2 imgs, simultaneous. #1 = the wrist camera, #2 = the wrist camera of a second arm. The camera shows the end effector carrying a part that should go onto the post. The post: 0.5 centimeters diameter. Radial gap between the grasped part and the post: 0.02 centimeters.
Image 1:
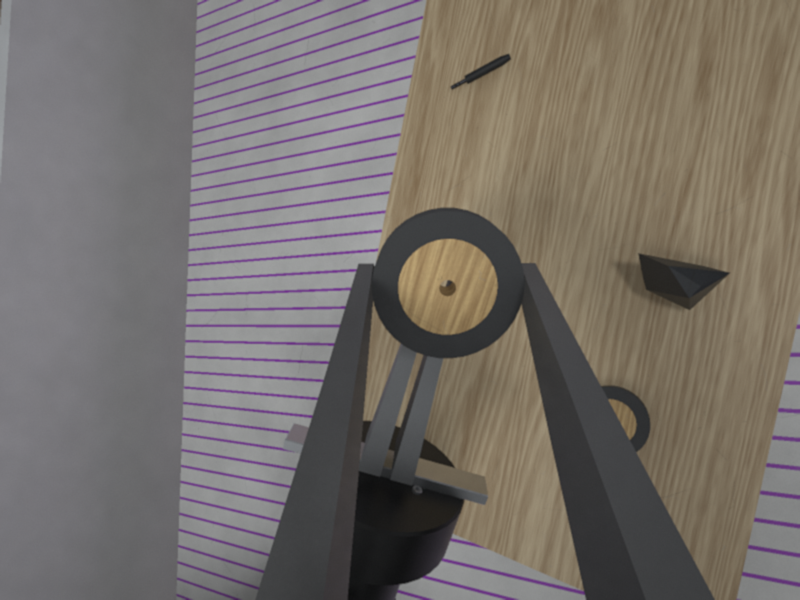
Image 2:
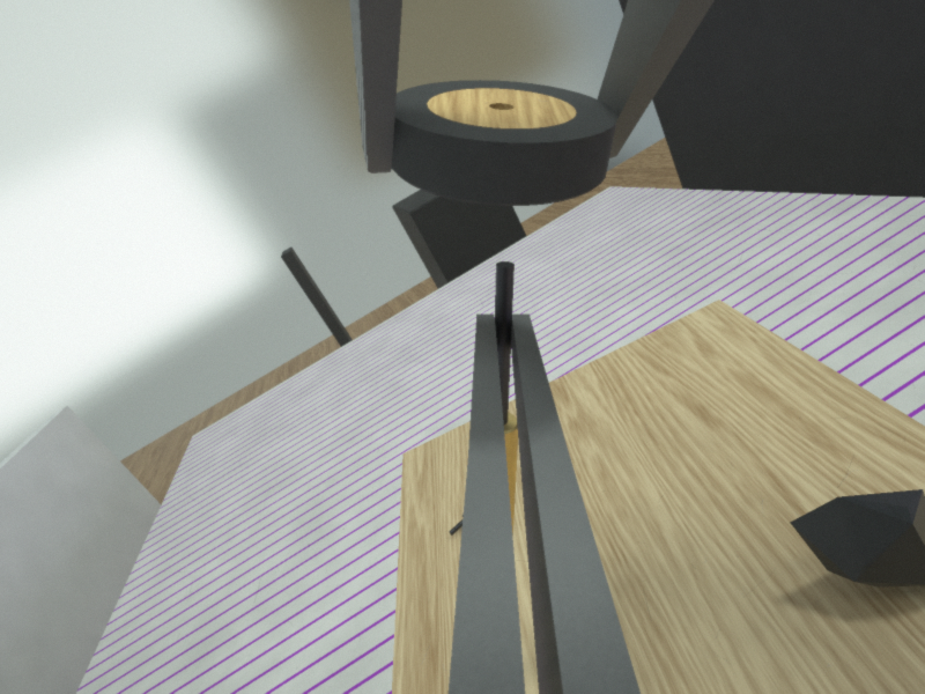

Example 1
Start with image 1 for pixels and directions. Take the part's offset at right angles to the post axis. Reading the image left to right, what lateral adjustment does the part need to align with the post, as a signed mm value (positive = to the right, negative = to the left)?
+7 mm
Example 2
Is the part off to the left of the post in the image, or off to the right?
It's off to the left.
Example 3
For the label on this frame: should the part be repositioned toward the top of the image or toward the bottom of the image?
Top
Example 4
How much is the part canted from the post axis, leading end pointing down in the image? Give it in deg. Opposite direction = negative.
-9.1
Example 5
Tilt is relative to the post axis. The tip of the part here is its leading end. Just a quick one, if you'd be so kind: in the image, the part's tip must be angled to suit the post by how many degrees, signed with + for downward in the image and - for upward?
+9.1°
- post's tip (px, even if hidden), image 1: [458, 244]
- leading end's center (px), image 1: [445, 278]
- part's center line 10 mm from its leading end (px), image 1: [447, 286]
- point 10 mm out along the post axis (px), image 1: [460, 245]
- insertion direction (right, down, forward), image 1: [0.03, -0.13, 0.99]
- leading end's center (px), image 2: [497, 163]
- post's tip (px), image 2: [505, 264]
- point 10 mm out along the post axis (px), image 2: [506, 227]
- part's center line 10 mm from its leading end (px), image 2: [500, 116]
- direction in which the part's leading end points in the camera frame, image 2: [-0.04, 0.79, 0.61]
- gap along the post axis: 28 mm
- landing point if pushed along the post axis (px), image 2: [494, 281]
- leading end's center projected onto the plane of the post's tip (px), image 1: [440, 272]
